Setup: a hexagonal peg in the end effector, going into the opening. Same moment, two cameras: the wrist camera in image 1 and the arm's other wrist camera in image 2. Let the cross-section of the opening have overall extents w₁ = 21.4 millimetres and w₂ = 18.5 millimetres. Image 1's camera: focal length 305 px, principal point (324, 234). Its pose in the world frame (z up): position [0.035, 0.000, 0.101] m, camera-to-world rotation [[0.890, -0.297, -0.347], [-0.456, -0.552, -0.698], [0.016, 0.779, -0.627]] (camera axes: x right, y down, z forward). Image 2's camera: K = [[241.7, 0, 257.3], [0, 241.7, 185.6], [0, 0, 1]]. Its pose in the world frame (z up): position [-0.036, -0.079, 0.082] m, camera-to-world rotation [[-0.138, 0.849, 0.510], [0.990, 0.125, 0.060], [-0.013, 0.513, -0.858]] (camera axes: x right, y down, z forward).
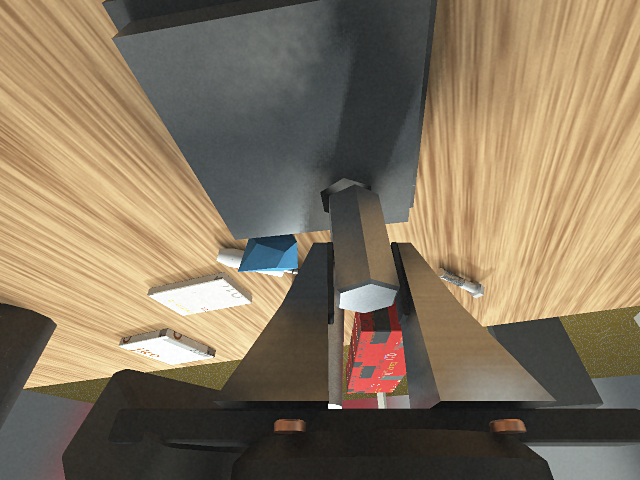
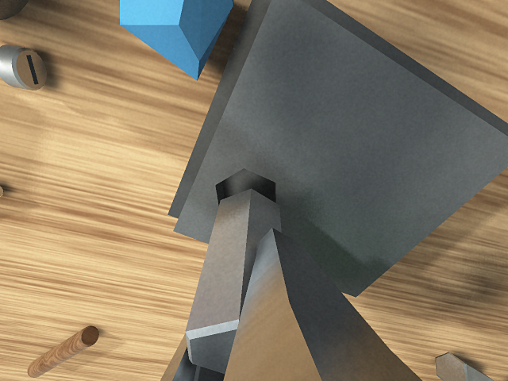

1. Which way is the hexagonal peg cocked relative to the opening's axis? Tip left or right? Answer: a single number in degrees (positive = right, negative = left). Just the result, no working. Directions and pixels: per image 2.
+1

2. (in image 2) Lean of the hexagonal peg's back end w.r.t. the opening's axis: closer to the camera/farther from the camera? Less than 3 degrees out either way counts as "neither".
neither

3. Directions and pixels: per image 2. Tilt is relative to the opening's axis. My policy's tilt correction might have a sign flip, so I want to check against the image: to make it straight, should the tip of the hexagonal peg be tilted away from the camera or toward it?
The tip should be tilted away from the camera.

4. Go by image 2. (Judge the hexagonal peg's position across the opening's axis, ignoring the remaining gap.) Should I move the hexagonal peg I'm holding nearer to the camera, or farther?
I should move it nearer.

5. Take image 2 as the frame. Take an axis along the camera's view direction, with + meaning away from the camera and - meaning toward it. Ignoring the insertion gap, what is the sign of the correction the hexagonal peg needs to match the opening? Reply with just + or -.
-

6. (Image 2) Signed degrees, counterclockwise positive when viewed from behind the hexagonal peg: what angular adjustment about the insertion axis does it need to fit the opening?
+8

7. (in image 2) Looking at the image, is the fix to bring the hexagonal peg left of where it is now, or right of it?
The fix is to bring it left.

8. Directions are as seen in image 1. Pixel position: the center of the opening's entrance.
(346, 199)

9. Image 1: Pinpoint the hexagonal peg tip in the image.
(352, 203)

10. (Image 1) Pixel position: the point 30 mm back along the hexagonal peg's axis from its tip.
(363, 274)

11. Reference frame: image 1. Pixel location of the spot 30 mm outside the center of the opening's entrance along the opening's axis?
(352, 266)

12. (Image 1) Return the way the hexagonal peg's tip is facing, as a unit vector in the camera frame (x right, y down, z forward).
[-0.05, -0.78, 0.63]

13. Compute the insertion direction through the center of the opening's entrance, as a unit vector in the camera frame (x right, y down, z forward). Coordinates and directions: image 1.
[-0.02, -0.78, 0.63]

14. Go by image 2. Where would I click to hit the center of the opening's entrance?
(246, 198)

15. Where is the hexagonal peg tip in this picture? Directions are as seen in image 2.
(249, 213)

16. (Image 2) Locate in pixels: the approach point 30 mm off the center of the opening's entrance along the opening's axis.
(239, 278)

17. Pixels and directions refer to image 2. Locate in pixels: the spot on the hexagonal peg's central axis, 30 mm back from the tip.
(240, 308)

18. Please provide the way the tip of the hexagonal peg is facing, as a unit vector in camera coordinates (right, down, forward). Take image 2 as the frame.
[0.03, -0.54, 0.84]

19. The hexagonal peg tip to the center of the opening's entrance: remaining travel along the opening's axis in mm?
4.3 mm

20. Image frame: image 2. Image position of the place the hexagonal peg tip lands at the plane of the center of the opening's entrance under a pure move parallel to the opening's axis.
(249, 205)

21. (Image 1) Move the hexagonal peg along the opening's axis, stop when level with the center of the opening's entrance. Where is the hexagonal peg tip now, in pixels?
(351, 195)

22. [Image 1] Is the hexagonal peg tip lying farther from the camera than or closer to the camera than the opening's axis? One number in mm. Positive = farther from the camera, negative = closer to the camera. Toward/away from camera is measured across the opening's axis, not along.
-2.1

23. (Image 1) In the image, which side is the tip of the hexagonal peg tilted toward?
Left

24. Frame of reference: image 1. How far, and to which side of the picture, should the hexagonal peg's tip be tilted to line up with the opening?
2° to the right
